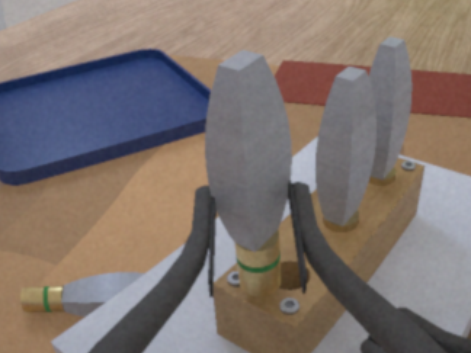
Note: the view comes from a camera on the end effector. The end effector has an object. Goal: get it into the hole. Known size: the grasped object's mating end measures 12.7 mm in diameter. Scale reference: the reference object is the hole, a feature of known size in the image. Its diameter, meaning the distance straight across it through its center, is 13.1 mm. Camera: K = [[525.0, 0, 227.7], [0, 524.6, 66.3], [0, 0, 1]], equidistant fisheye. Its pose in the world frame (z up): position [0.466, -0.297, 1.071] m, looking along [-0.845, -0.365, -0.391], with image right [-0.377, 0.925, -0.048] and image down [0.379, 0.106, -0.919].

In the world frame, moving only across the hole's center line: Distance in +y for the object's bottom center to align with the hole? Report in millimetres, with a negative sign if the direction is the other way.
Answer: 6.9
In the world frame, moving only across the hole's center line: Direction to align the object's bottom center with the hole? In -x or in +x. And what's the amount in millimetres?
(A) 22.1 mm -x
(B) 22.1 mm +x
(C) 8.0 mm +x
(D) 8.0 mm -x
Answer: D
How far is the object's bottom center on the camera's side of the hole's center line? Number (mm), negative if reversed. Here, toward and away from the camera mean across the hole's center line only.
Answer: 5.5
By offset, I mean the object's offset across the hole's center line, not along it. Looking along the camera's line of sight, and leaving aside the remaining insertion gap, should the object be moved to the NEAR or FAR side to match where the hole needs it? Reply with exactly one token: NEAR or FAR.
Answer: FAR
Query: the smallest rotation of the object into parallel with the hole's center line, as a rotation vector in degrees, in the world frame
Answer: [-1, -4, 0]
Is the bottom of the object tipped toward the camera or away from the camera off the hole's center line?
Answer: Away
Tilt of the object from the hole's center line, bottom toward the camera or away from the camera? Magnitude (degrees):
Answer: Away, 3°
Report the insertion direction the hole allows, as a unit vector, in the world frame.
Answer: [0.00, 0.00, -1.00]
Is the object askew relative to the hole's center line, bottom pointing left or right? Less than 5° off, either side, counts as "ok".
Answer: ok
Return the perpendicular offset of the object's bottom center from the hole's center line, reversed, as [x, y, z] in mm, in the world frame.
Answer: [-8.0, 6.9, 0.0]
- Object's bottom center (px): (260,281)
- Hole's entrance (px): (289,275)
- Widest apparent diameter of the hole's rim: 42 px
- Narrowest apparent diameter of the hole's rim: 29 px
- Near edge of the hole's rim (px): (290,290)
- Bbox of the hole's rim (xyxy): [269, 261, 310, 290]
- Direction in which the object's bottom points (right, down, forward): [0.09, 0.89, 0.44]
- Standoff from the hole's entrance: 2.9 mm
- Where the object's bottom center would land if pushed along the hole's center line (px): (260,287)
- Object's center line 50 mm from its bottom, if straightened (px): (257,142)
